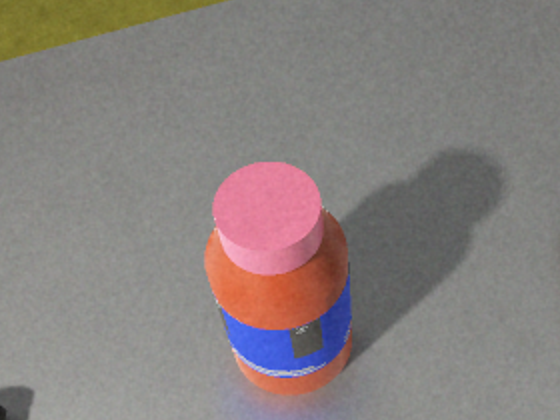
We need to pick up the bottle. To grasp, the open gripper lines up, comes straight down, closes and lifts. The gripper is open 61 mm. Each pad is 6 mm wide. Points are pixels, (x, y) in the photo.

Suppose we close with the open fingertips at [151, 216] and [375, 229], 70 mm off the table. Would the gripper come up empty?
No
